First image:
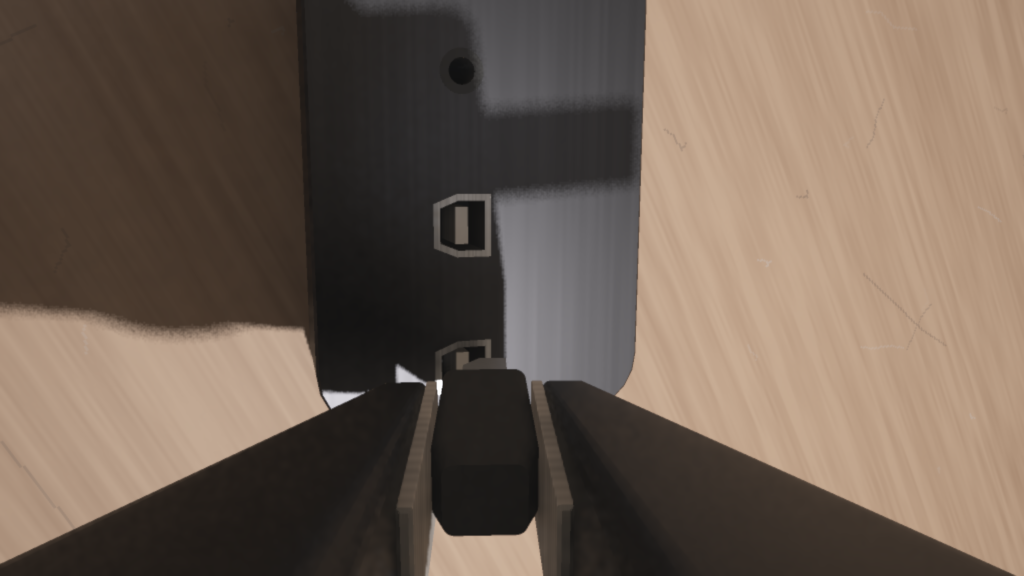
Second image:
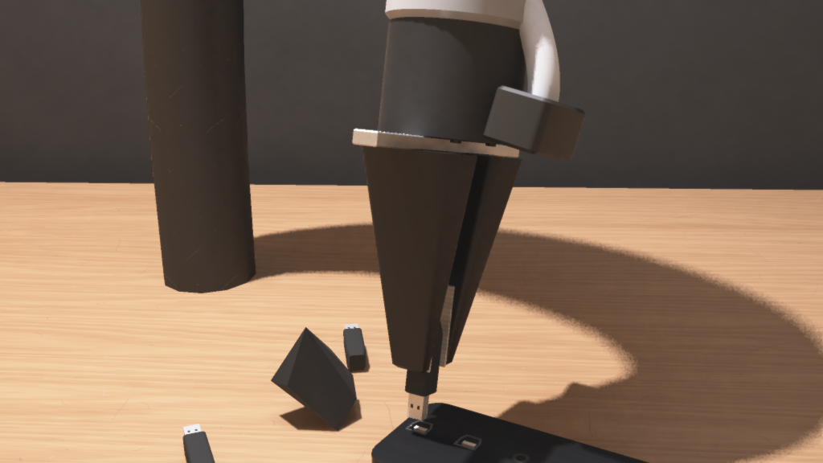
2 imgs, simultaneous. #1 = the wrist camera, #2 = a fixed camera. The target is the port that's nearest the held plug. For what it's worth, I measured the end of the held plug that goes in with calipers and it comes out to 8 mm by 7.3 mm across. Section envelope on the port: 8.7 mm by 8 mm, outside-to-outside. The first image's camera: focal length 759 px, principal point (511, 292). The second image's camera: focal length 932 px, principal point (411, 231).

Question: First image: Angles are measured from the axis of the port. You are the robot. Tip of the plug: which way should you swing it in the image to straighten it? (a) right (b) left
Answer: b
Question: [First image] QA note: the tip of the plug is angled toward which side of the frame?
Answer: Right
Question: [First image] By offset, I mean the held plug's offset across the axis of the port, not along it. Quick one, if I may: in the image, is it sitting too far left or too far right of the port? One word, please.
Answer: right
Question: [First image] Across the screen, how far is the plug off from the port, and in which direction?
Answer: 2 mm to the right
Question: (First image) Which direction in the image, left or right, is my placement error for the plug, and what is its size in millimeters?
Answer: Right, 2 mm
